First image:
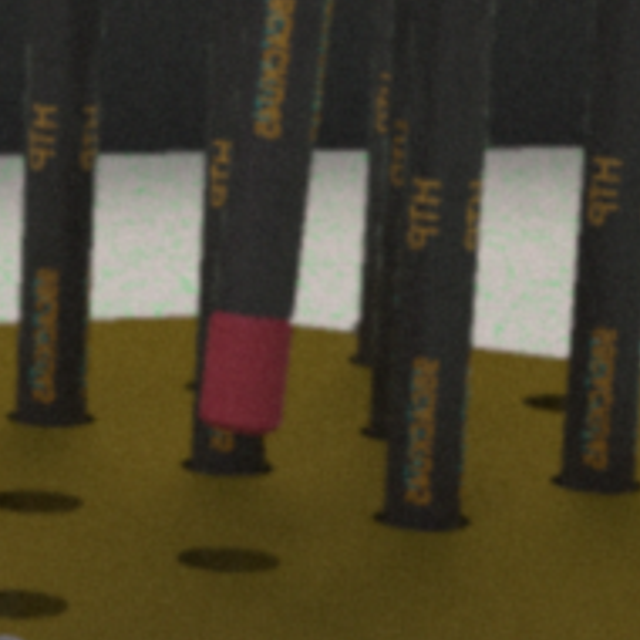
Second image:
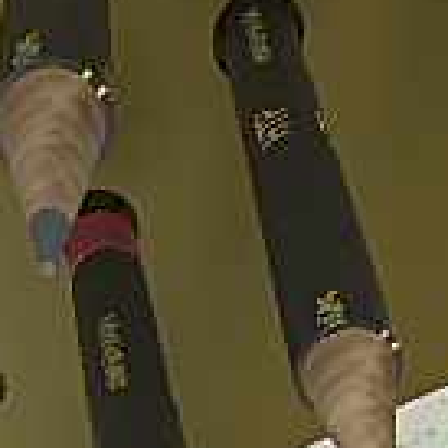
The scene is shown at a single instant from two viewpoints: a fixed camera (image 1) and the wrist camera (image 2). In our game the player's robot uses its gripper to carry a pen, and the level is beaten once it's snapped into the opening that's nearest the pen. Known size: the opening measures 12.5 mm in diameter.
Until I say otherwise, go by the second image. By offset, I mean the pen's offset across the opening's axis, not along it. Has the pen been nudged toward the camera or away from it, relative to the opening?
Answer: Toward it
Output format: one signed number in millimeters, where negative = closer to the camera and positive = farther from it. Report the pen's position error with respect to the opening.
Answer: -5.0
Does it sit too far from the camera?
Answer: No.
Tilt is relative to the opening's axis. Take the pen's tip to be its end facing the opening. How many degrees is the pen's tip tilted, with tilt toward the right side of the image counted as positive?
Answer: -3°
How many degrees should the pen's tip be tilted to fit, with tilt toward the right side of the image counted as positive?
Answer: 3°
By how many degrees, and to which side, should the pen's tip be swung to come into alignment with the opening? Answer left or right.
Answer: 3 degrees, right
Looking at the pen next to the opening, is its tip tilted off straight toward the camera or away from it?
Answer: Its tip is tilted off away from the camera.
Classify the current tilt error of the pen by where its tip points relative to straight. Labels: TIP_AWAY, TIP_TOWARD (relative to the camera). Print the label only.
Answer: TIP_AWAY
